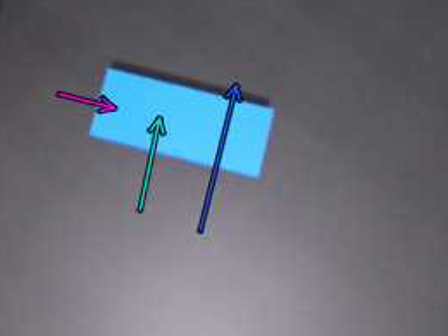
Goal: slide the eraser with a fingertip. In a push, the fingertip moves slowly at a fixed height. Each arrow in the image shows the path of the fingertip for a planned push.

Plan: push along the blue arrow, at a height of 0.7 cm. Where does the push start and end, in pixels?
From (200, 231) to (236, 85)

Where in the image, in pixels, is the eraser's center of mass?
(182, 124)

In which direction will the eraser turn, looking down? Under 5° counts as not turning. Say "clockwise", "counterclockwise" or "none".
counterclockwise
